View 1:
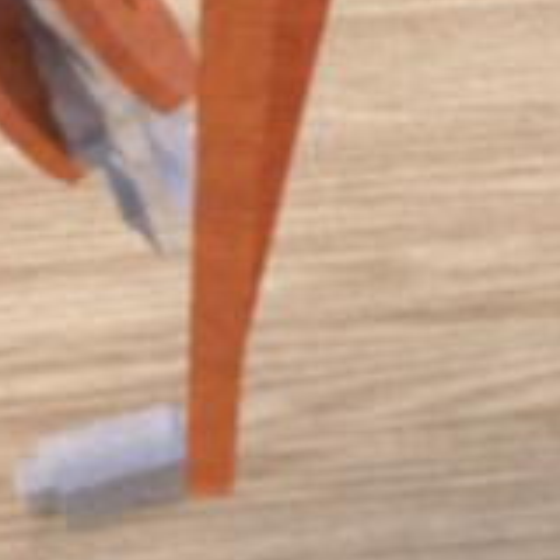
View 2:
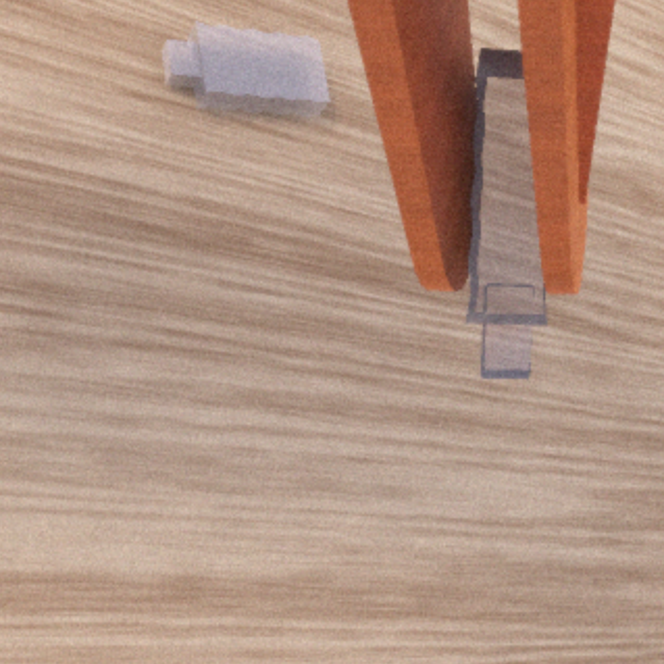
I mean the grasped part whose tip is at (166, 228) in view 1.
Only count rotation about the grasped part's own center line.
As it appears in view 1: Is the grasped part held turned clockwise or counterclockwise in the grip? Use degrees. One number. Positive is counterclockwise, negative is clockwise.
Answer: -7
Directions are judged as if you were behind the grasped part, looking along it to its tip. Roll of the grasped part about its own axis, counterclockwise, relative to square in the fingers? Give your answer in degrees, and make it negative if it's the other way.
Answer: 7
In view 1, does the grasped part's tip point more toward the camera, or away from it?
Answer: toward
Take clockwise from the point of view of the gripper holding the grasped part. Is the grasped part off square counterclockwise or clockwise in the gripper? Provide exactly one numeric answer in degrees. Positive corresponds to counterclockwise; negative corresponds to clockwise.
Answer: 7
